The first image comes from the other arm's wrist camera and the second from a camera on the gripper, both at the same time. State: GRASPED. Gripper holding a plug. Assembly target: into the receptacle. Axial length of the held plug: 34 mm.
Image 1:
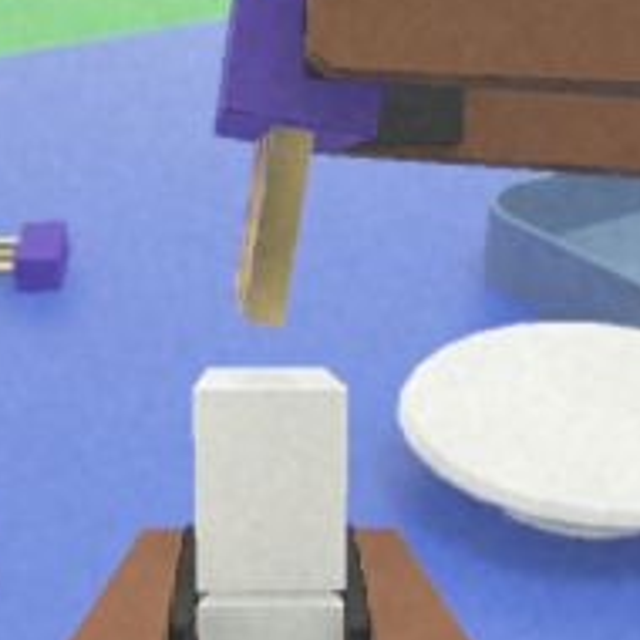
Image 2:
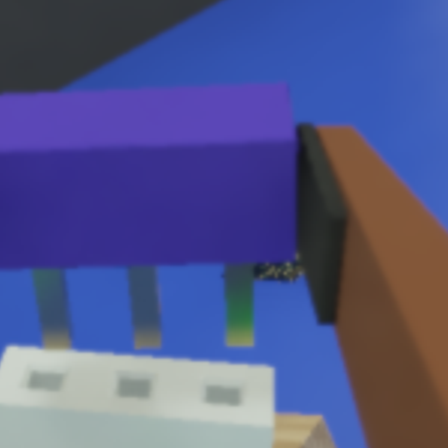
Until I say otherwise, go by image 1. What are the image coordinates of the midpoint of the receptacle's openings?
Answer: (267, 377)
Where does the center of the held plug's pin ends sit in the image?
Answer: (254, 312)
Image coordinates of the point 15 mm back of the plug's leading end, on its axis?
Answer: (278, 158)
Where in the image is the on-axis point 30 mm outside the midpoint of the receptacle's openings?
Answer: (266, 61)
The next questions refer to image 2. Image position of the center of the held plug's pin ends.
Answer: (148, 339)
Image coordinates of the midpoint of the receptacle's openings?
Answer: (133, 384)
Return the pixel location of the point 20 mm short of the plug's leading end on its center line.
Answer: (137, 215)
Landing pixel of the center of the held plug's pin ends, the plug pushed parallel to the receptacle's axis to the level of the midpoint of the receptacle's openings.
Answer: (147, 379)
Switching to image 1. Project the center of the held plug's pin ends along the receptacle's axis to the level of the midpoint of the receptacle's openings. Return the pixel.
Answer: (255, 376)
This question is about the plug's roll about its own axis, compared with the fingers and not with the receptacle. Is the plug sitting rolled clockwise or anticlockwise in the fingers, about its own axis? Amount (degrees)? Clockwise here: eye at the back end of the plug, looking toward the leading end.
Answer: 2° clockwise
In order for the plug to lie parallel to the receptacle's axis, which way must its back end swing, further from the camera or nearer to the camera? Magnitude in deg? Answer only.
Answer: 4° further
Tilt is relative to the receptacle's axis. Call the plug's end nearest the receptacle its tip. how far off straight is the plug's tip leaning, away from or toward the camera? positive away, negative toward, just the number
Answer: +4°
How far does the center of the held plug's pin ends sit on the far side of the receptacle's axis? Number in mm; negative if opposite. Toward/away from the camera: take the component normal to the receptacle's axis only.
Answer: 1.8
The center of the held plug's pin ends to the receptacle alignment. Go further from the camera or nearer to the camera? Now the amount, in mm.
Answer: 1.8 mm nearer
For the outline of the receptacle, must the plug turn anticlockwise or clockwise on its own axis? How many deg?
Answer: 3° clockwise
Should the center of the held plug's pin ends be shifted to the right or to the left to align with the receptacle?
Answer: right
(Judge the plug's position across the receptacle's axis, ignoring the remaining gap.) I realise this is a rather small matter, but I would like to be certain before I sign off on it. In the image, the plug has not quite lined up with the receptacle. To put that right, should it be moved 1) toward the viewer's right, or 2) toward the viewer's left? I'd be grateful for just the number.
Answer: 1
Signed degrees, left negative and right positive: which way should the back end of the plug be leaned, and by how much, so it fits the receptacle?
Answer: -9°
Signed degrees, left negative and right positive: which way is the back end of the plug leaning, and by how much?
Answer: +9°
